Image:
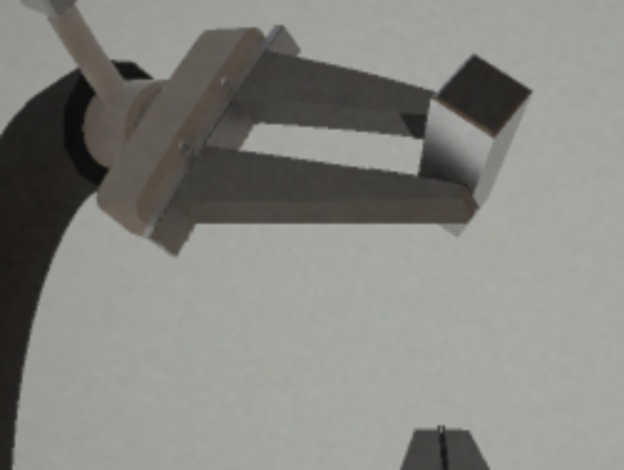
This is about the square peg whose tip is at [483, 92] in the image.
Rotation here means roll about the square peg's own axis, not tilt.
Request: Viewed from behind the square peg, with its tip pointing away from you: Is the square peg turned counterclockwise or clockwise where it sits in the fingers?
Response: counterclockwise

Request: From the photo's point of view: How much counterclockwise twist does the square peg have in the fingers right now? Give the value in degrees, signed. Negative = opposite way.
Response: -12.0
